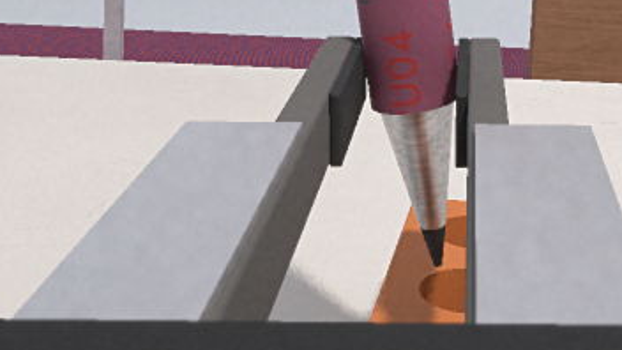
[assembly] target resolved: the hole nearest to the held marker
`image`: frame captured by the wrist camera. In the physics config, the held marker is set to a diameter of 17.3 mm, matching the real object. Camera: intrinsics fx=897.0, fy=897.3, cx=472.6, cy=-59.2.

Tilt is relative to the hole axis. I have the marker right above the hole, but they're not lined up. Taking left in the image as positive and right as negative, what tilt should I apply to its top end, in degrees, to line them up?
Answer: -10.4°
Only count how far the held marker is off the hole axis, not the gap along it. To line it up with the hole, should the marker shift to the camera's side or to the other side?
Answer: the other side
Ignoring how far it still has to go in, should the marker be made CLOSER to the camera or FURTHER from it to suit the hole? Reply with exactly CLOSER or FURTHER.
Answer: FURTHER
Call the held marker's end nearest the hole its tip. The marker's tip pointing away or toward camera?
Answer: away
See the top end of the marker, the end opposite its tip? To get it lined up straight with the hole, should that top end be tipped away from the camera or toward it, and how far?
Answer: Away from the camera, 2.2 degrees.
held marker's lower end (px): x=438, y=264
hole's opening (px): x=465, y=289
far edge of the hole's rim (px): x=466, y=268
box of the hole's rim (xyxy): [418, 268, 512, 313]
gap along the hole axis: 6.1 mm
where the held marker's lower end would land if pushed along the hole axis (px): x=436, y=294
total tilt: 10.6°
